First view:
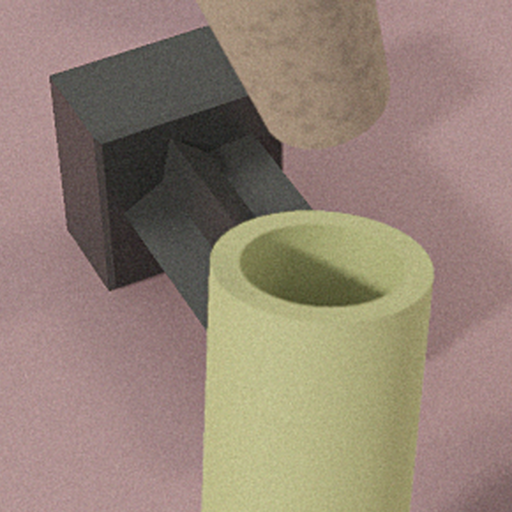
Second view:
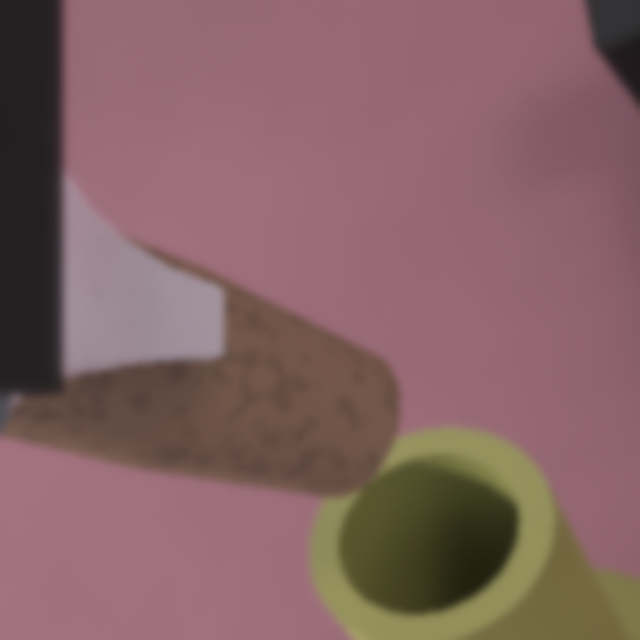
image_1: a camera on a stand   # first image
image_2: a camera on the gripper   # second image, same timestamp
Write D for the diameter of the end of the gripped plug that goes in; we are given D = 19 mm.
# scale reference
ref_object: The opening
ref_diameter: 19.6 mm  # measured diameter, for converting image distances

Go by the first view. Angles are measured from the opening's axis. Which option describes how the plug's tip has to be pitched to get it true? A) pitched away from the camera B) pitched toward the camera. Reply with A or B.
B
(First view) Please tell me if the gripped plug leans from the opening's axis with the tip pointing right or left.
Right
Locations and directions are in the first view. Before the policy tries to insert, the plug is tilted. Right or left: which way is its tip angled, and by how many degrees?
Right, 16 degrees
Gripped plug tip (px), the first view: (326, 98)
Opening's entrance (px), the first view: (322, 264)
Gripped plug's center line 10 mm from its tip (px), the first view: (304, 37)
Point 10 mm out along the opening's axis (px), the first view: (327, 189)
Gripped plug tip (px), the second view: (344, 424)
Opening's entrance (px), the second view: (425, 532)
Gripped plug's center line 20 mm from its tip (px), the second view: (179, 372)
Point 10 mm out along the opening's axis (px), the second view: (393, 485)
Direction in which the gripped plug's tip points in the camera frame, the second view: [0.87, 0.23, 0.45]
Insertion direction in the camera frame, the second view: [0.55, 0.53, 0.65]
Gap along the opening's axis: 21.5 mm
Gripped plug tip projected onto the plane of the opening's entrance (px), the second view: (418, 531)
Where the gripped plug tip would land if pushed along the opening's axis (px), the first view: (315, 264)
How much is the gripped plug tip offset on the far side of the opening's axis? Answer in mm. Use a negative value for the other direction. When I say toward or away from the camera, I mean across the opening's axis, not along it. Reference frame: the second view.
0.6
